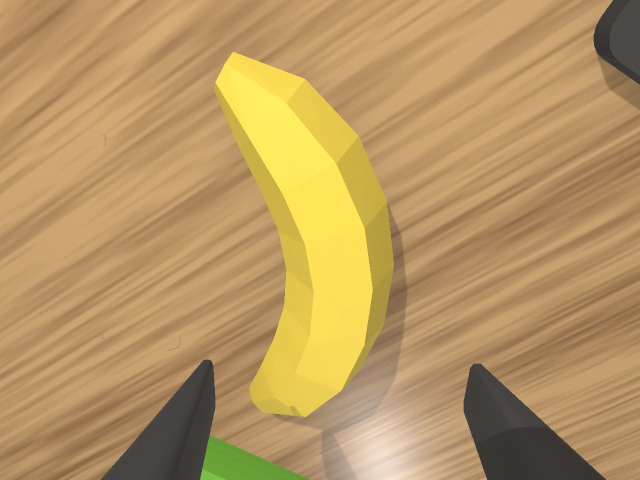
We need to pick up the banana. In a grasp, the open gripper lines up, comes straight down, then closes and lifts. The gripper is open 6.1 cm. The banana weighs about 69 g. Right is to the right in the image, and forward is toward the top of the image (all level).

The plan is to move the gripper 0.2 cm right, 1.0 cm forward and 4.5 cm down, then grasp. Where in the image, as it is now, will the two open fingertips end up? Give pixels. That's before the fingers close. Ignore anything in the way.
[242, 260] and [435, 264]

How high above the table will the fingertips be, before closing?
1.2 cm

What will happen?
It's held firmly, and lifts cleanly.
